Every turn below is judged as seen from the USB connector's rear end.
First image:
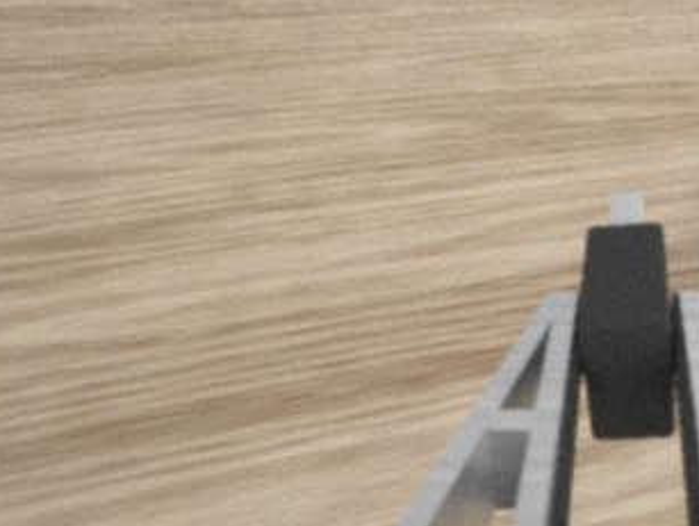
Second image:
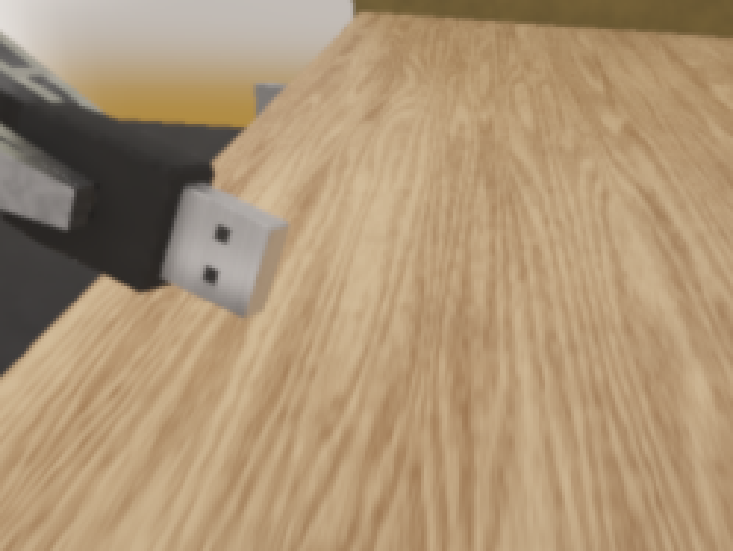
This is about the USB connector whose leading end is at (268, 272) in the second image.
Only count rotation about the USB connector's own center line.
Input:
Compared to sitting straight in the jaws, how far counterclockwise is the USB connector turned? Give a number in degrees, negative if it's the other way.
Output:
4

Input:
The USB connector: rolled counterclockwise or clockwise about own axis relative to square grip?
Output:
Counterclockwise
